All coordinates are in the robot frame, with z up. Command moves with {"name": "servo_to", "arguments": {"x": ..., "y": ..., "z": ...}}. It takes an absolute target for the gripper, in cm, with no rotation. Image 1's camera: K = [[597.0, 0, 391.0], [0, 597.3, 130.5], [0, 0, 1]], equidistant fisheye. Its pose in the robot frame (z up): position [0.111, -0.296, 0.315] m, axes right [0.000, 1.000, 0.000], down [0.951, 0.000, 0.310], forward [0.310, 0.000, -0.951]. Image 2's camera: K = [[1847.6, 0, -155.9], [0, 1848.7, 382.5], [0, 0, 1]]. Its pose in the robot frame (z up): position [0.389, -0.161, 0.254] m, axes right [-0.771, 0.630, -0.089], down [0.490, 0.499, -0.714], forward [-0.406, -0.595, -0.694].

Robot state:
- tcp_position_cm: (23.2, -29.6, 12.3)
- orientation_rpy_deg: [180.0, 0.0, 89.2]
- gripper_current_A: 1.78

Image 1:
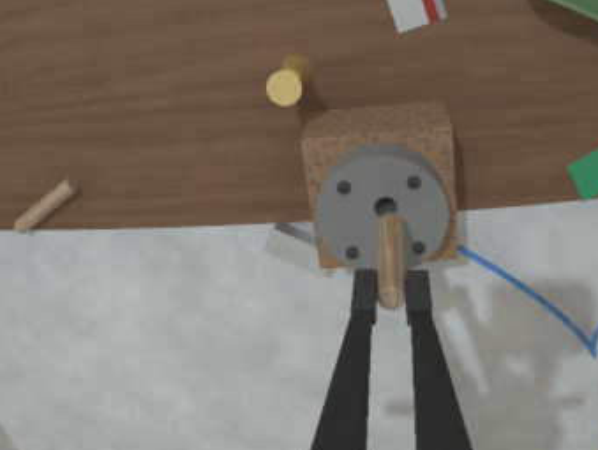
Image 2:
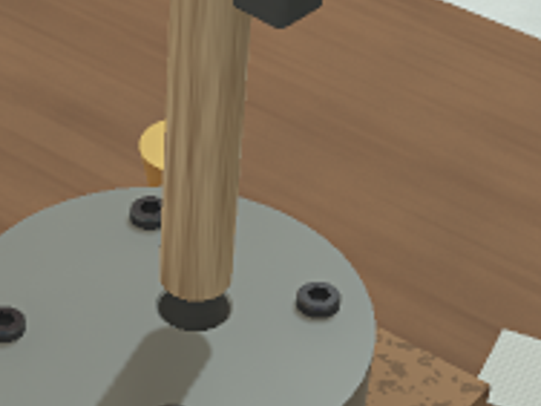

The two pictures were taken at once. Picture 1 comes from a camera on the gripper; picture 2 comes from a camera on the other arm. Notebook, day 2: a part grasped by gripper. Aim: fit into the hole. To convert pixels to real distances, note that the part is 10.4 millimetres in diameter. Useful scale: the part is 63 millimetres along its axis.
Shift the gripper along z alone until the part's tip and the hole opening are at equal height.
{"name": "servo_to", "arguments": {"x": 23.2, "y": -29.6, "z": 11.5}}

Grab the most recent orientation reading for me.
[180.0, 0.0, 89.2]
